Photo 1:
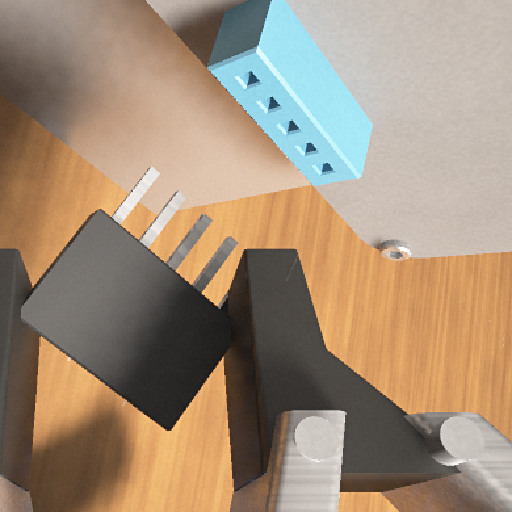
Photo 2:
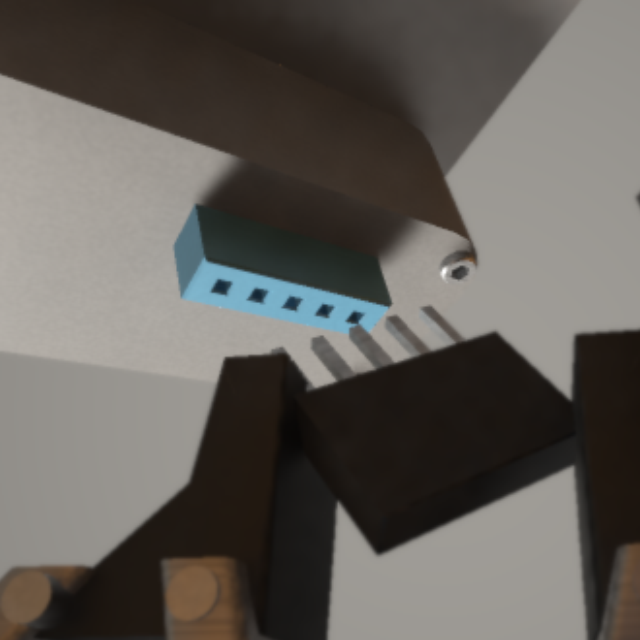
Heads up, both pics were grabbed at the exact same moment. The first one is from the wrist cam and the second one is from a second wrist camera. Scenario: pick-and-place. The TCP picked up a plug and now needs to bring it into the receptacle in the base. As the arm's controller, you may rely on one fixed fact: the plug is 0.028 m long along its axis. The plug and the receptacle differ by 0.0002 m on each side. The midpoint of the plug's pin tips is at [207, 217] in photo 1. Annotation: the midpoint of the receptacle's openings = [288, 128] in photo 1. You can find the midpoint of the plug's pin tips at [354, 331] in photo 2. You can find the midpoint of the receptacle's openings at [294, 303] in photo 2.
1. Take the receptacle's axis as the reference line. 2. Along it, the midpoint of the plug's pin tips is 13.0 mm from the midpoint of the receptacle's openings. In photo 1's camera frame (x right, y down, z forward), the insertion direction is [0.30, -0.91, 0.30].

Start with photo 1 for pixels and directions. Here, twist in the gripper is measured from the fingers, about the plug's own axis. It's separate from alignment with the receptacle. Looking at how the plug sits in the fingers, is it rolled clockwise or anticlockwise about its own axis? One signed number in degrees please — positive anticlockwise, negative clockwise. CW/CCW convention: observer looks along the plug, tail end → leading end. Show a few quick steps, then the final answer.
Across its leading end, its midline runs from [150, 167] to [260, 265]
Square in the fingers, that would run from [146, 175] to [269, 261]
So it's rolled about 19° clockwise
So: -19
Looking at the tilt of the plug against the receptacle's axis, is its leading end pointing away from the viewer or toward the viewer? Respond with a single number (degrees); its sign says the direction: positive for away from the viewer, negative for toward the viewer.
-5
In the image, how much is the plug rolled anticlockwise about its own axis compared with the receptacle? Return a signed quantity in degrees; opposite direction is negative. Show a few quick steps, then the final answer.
Across its leading end, its midline runs from [150, 167] to [260, 265]
Matched to the receptacle, that would run from [163, 164] to [244, 262]
So it's rolled about 22° anticlockwise
So: 22
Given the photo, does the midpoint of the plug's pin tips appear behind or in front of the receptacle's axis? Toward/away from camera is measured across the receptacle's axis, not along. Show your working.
Photo 1: leading end at [207, 217], receptacle at [288, 128]
Photo 2: leading end at [354, 331], receptacle at [294, 303]
Let g be the gap along the axis, d the offset away from photo 1's camera, and s the offset to the right in photo 1
s ≈ -7.6 mm
In photo 1 it looks 14.1 mm out along the axis: 0.8 g + 0.6 d + 0.03 s = 14.1
In photo 2 it looks 4.7 mm out along the axis: 0.76 g - 0.64 d + 0.13 s = 4.7
Solving: g = 13.0 mm, d = 6.5 mm
So: behind
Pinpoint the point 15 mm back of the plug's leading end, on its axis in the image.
[145, 299]
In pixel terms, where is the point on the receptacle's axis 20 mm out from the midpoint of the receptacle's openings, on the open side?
[255, 255]
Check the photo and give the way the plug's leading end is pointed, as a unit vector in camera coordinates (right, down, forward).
[0.59, -0.79, 0.15]
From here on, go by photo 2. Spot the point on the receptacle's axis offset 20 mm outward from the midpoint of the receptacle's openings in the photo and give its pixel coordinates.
[323, 425]
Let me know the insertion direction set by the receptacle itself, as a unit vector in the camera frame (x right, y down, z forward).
[-0.28, -0.82, 0.50]
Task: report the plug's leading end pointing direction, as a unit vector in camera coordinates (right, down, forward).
[-0.56, -0.62, 0.55]
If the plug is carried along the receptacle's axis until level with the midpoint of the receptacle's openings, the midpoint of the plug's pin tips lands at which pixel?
[332, 253]
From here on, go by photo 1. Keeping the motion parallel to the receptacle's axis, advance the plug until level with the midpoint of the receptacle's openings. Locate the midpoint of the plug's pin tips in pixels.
[229, 143]
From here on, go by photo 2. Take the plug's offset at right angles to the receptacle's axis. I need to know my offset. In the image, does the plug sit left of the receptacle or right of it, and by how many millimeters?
Right of it, 6.5 mm
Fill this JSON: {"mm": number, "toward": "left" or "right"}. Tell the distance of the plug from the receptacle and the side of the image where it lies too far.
{"mm": 6.5, "toward": "right"}
